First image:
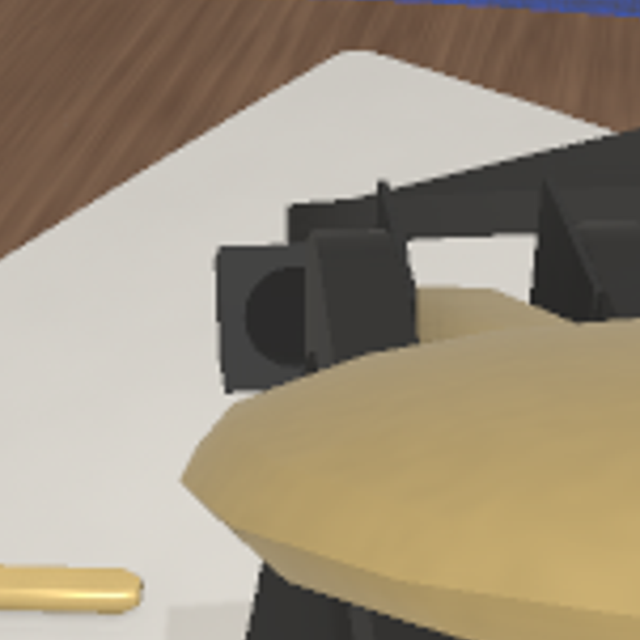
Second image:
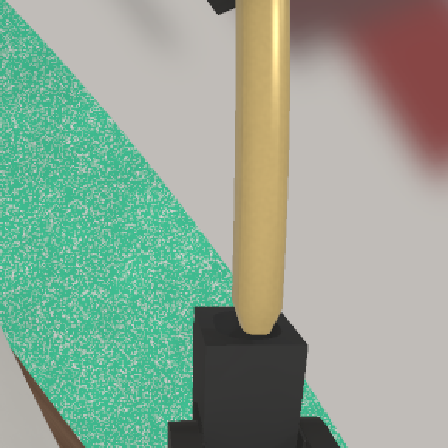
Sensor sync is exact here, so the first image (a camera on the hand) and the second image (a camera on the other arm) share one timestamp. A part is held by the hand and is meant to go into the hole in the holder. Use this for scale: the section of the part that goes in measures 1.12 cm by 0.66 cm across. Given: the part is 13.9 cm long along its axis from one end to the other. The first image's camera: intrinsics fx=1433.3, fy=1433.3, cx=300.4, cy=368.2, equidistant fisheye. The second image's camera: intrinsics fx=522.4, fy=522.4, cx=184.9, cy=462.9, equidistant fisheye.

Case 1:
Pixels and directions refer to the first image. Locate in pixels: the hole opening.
[316, 316]
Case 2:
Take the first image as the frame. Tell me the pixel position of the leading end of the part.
[403, 317]
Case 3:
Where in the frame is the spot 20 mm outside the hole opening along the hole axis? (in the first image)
[333, 321]
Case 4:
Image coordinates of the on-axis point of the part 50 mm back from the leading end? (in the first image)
[453, 334]
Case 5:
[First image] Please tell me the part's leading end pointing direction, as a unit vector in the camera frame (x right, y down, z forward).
[0.00, -0.06, 1.00]
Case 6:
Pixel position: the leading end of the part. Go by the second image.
[255, 328]
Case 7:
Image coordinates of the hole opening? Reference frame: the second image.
[246, 323]
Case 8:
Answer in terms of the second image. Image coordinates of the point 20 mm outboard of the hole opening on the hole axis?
[251, 205]
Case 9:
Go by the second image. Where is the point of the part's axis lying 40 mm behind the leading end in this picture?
[262, 62]
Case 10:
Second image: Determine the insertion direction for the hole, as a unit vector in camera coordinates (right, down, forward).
[0.00, 0.83, 0.56]
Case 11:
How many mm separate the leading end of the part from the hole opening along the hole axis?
2 mm
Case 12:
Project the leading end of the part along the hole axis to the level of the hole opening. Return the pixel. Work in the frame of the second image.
[254, 343]
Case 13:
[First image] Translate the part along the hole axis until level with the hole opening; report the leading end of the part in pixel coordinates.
[400, 316]
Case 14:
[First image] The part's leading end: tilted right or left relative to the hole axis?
Right
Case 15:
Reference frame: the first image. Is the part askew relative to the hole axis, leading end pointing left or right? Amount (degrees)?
Right, 3.9°
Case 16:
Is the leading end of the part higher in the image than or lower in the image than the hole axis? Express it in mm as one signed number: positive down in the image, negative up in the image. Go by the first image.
0
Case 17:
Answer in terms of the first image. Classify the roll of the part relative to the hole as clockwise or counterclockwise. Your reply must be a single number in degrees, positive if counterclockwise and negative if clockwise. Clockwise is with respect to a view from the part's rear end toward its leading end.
0.0
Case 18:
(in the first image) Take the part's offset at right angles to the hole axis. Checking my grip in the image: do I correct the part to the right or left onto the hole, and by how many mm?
Left, 9 mm
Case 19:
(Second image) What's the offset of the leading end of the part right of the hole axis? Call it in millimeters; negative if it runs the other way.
1
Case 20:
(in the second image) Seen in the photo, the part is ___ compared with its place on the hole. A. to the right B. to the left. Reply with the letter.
A
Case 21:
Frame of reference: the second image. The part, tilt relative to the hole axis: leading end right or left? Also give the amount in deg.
Right, 0.7°
